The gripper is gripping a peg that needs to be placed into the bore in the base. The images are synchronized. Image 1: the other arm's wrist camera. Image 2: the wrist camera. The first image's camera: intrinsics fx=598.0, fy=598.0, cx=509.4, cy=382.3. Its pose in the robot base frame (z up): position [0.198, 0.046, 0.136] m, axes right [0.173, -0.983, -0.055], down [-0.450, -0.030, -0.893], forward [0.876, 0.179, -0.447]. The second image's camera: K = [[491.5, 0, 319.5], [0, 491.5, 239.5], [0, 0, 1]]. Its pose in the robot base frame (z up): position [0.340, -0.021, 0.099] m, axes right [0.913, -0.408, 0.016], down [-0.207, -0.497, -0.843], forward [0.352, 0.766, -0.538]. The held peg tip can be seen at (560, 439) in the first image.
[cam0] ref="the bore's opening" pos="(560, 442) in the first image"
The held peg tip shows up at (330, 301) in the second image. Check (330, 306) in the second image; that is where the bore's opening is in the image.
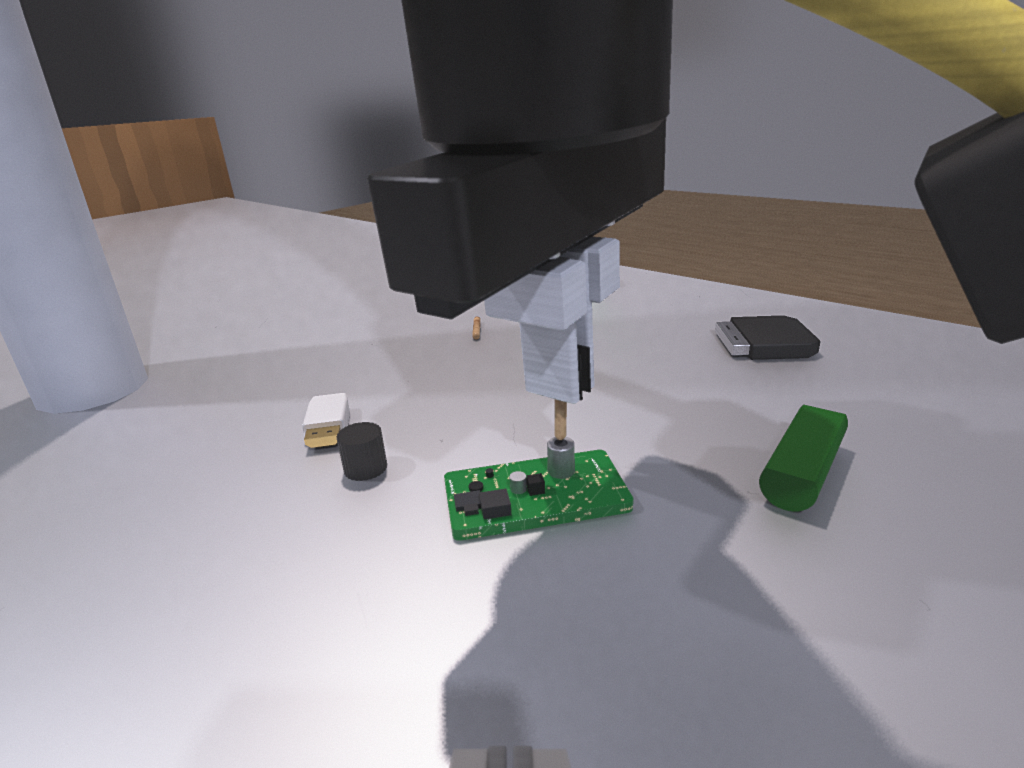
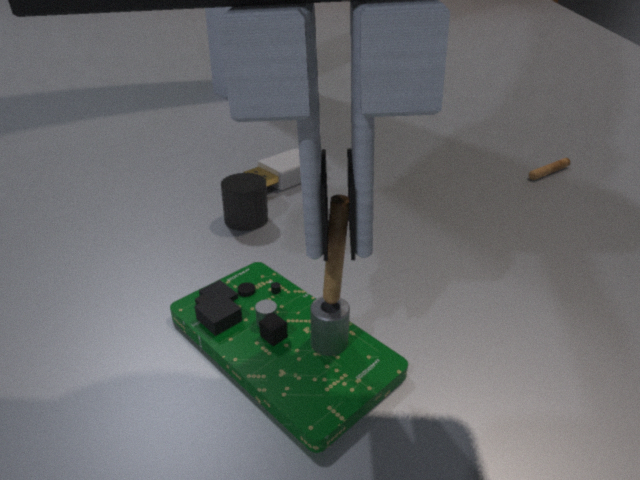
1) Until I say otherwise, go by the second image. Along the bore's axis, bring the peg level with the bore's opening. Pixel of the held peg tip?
(330, 306)

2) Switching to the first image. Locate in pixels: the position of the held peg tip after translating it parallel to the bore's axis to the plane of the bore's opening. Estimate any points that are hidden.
(560, 442)

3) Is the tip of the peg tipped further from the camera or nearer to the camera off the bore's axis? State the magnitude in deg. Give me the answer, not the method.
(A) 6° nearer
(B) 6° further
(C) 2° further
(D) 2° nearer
D

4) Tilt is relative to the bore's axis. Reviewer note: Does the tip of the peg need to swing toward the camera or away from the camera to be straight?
The tip needs to swing 2° away from the camera.

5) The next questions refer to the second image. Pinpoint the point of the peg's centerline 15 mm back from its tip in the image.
(335, 253)

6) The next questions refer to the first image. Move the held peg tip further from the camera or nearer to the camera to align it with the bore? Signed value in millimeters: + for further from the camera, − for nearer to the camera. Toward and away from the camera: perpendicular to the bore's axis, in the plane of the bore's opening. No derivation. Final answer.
-0.2

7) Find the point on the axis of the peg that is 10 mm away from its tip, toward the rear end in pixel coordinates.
(560, 414)

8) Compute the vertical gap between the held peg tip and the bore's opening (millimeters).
1.5 mm

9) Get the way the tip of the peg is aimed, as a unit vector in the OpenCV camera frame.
[0.03, 0.91, 0.41]
